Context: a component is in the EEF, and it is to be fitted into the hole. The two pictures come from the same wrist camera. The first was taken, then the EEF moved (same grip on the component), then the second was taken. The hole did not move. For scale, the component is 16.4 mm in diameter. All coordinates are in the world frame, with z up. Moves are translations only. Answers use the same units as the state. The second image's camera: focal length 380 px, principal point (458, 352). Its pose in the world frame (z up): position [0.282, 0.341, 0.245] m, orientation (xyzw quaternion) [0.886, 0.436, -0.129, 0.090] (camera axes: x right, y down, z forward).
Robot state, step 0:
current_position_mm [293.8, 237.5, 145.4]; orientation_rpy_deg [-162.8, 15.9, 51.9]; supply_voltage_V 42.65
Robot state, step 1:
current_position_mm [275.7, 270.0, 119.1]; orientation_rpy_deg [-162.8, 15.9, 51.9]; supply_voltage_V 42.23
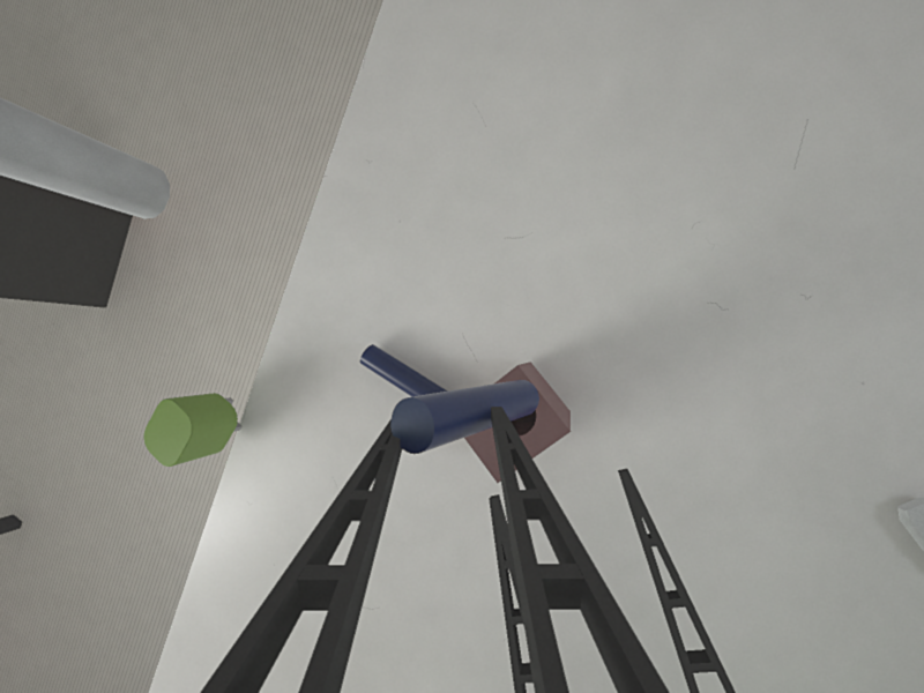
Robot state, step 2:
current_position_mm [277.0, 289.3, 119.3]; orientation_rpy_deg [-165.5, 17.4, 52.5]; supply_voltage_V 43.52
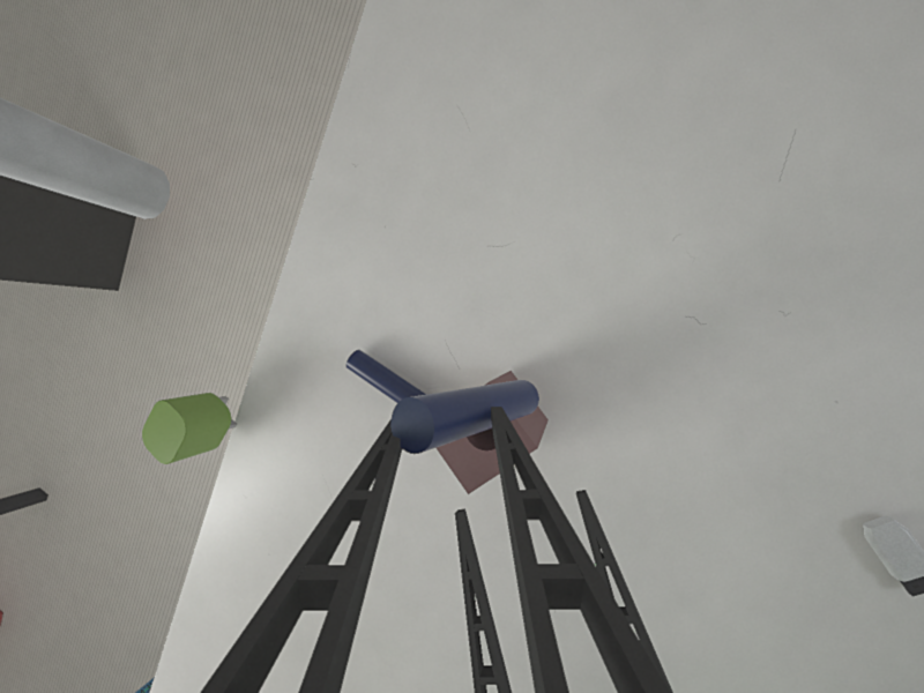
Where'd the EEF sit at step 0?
[293.8, 237.5, 145.4]

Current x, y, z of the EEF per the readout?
[277.0, 289.3, 119.3]

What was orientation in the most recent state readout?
[-165.5, 17.4, 52.5]
